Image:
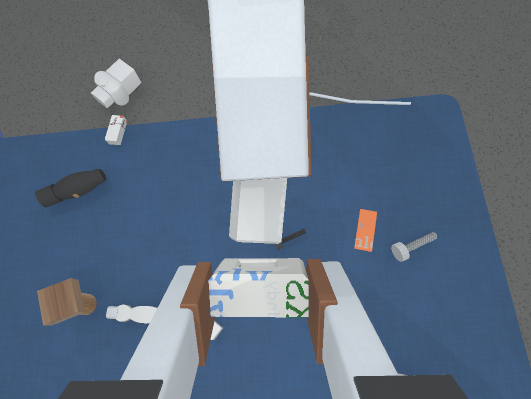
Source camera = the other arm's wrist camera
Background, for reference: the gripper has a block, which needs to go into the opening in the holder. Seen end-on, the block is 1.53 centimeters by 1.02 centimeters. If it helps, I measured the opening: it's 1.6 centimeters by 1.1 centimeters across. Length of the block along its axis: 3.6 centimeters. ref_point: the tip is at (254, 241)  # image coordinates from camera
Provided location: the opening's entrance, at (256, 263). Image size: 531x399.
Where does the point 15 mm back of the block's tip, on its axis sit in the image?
(258, 196)
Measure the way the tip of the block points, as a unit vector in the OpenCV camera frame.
[-0.08, 0.99, 0.10]
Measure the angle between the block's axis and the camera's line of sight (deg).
84°
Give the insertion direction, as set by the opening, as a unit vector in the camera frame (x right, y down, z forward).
[0.02, 0.98, 0.18]
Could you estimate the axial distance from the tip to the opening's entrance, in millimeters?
17 mm
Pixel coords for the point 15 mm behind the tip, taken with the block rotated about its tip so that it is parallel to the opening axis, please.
(253, 196)
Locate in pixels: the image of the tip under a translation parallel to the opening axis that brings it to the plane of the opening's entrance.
(255, 288)
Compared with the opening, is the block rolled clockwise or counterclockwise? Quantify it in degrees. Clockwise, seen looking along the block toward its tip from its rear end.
counterclockwise, 22°
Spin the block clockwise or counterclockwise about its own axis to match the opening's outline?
clockwise
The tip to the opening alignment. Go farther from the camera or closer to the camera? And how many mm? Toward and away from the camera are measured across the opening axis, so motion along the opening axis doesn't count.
farther, 34 mm
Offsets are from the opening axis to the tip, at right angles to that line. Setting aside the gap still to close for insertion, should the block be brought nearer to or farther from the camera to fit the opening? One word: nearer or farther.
farther
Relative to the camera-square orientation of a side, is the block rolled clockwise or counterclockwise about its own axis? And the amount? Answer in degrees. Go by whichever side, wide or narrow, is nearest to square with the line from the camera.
counterclockwise, 18°
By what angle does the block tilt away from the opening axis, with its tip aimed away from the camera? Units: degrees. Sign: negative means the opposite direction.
-4
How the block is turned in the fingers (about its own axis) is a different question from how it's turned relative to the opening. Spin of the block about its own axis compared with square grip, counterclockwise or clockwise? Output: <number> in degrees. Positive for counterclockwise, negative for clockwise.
22
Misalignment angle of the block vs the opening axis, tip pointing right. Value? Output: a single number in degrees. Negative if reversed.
-6
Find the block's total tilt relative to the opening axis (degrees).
8°
